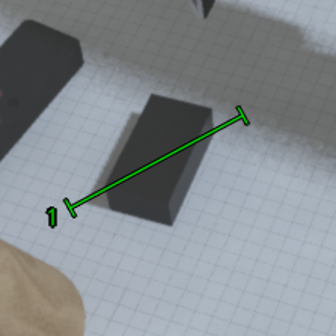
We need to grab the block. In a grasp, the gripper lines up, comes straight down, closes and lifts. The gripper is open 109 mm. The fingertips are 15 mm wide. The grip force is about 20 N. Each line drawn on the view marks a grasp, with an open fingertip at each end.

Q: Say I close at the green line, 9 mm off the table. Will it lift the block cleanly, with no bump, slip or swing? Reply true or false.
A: true
